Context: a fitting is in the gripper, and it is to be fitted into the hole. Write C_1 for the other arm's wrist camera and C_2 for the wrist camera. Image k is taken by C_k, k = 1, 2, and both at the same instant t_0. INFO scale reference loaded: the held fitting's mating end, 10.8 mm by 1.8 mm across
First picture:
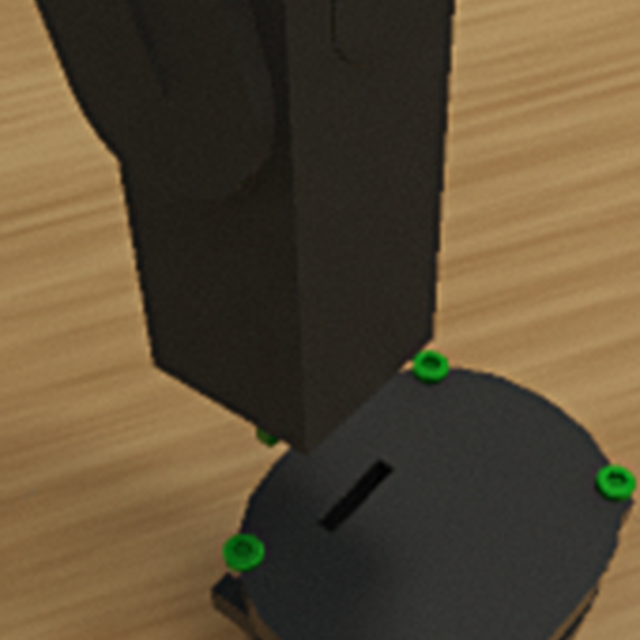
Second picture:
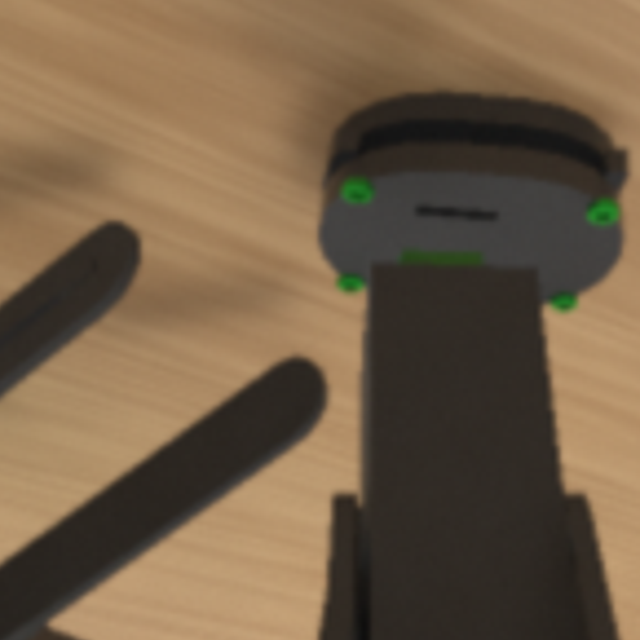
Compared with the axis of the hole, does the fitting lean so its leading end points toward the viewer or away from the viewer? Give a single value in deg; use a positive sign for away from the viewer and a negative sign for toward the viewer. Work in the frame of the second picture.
6.0

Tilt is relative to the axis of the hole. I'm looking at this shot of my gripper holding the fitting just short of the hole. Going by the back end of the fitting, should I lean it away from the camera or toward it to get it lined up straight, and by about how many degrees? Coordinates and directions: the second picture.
Away from the camera, 6.0°

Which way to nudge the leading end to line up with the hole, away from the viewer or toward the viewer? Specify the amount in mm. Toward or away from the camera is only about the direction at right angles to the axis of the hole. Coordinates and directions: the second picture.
6.9 mm away

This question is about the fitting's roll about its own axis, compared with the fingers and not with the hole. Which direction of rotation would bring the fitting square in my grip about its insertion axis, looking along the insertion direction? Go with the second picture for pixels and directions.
Counterclockwise

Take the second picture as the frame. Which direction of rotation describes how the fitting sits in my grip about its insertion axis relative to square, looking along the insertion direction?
Clockwise

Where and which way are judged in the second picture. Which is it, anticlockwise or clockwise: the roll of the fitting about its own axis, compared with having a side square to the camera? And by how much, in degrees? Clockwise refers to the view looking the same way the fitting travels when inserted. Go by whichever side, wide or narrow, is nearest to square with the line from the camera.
8.2 deg clockwise

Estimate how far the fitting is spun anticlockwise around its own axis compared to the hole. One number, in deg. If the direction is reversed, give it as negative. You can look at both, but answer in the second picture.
0.1

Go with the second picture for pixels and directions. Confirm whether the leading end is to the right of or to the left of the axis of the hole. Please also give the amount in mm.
1.9 mm left

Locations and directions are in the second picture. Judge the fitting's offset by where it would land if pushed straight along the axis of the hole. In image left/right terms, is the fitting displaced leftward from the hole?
Yes

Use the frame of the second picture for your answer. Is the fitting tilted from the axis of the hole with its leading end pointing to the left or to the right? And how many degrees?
4.1 deg left

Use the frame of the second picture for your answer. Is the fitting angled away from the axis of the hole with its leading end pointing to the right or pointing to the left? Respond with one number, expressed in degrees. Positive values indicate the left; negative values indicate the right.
4.1
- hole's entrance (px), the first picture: (355, 495)
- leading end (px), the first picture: (296, 417)
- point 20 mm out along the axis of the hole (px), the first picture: (365, 381)
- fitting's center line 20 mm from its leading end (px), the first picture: (288, 266)
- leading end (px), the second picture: (441, 255)
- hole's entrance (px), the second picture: (456, 213)
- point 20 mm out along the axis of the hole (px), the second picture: (452, 338)
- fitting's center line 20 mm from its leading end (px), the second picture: (448, 386)
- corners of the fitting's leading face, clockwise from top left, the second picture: (402, 249), (481, 252), (479, 260), (401, 257)
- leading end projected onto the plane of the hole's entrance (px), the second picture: (443, 185)
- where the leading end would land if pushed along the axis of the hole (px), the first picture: (295, 478)

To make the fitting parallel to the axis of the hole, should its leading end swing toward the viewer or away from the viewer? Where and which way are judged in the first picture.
away

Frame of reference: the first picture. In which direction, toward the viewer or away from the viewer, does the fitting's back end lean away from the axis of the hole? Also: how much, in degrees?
6.7 deg away
